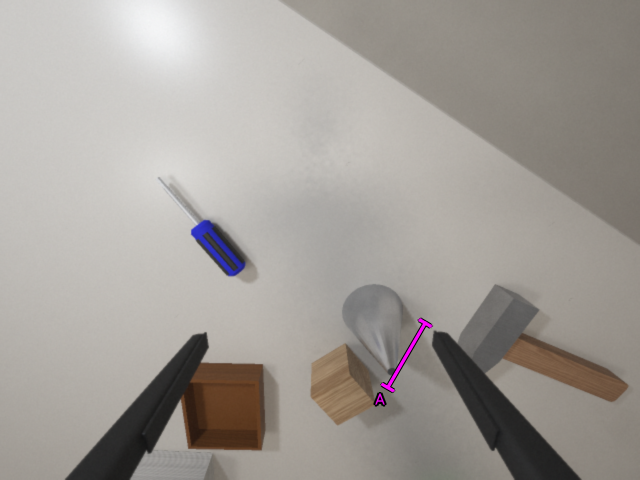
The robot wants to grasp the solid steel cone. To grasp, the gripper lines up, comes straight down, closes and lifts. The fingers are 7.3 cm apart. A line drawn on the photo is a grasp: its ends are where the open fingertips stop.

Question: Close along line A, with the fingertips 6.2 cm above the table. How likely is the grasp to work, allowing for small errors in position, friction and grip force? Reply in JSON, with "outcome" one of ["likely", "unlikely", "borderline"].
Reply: {"outcome": "unlikely"}
